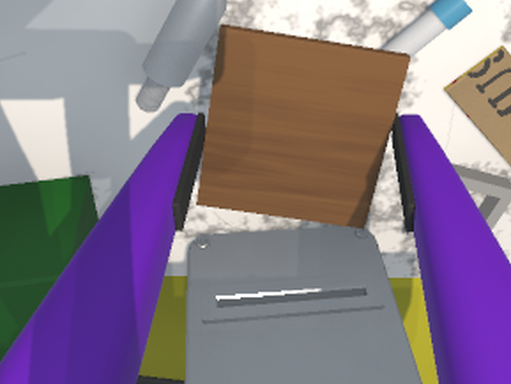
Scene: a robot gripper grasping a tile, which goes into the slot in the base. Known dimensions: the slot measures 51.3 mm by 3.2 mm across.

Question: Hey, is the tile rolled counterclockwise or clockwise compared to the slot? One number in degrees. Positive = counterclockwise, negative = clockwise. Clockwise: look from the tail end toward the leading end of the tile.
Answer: -10
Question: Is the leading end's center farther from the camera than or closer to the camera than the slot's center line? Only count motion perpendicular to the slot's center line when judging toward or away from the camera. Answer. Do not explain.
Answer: Closer
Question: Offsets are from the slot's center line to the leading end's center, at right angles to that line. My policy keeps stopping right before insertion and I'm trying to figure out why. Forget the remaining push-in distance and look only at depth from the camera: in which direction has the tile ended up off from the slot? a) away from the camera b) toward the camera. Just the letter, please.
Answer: b
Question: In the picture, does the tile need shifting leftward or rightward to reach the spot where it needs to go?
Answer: It needs shifting rightward.
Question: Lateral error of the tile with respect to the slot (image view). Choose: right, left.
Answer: Left
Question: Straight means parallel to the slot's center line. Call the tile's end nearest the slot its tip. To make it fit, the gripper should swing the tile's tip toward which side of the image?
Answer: Right
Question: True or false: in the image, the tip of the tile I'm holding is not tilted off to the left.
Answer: False
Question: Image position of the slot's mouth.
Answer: (293, 296)
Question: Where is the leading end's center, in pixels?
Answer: (281, 214)
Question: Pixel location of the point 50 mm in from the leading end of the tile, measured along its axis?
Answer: (309, 72)
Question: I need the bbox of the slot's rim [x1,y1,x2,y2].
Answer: [217, 286, 367, 306]
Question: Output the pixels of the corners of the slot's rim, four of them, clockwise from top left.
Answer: (217, 298), (365, 286), (367, 294), (217, 306)
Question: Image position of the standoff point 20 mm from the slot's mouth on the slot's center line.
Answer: (297, 252)
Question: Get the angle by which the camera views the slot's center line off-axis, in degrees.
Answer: 40 degrees
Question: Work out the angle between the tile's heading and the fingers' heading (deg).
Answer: 92 degrees
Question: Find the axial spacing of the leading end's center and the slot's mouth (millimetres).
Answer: 44 mm
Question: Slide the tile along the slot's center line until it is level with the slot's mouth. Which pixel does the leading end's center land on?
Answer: (273, 317)
